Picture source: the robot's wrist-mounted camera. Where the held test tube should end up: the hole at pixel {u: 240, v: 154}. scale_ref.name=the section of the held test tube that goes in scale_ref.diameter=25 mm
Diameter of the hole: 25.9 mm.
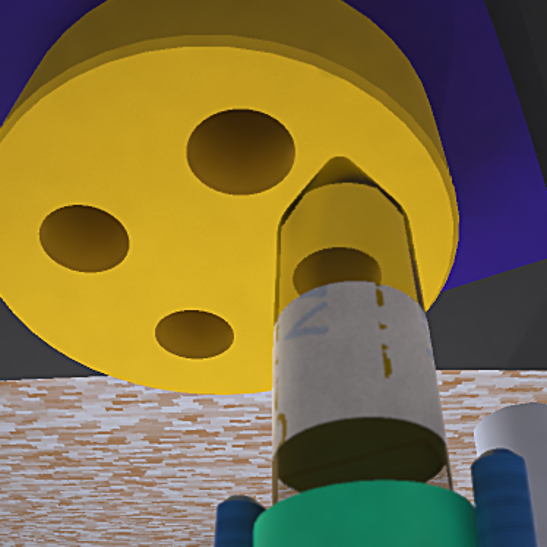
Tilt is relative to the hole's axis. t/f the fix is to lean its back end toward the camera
false
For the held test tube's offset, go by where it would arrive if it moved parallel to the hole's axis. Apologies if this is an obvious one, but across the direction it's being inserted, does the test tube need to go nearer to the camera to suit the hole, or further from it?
further
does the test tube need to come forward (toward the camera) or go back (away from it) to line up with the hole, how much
back, 6.8 mm
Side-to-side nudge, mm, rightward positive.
-22.0 mm
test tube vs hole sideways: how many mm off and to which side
22.0 mm, right
